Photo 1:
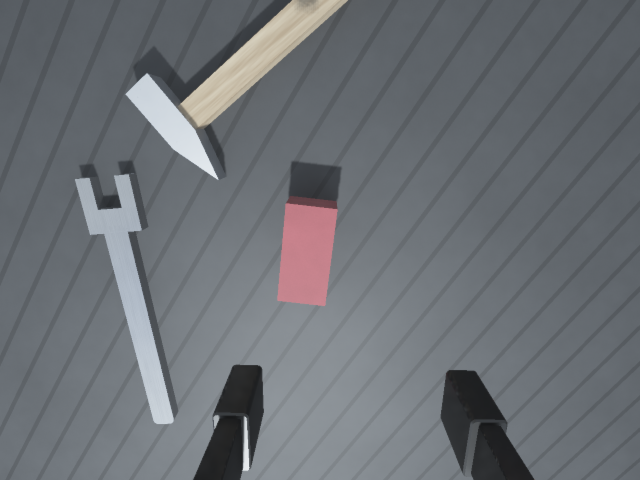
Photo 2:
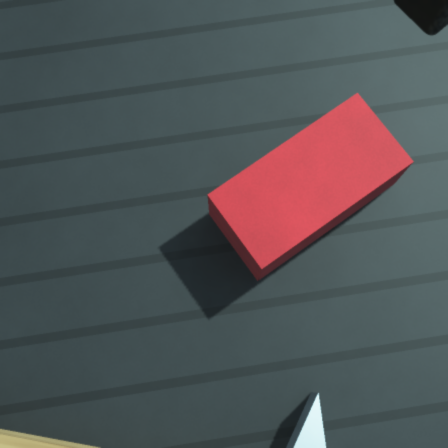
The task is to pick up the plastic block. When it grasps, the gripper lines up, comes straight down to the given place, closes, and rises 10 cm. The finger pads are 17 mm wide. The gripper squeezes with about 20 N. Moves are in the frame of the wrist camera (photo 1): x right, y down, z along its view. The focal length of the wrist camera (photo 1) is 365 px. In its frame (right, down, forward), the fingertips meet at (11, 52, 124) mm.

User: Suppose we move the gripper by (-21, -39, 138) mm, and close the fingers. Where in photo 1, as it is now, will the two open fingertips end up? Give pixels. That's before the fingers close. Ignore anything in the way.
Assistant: (264, 257) and (349, 259)

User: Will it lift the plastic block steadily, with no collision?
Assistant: No

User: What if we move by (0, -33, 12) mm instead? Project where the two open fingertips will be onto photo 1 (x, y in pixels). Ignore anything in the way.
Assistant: (268, 289) and (431, 292)

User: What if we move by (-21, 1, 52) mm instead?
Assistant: (235, 347) and (362, 350)
